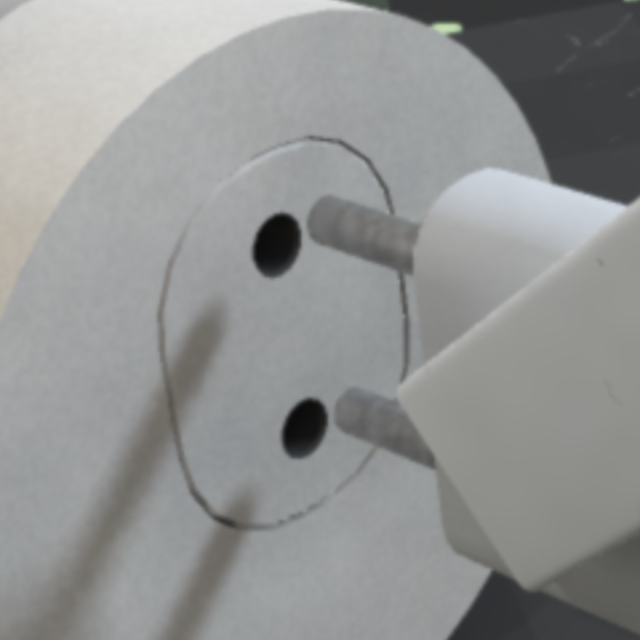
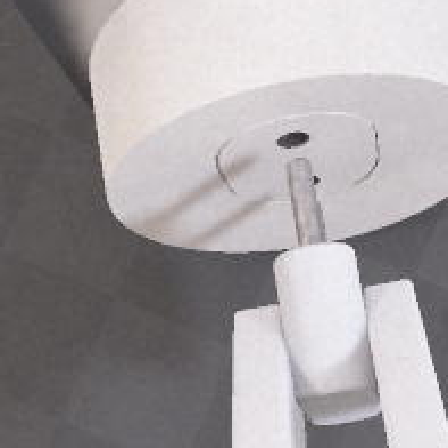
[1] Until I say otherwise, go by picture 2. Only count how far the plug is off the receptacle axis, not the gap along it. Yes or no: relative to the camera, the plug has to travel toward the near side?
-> No
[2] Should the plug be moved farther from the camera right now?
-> Yes
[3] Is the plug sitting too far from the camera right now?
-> No
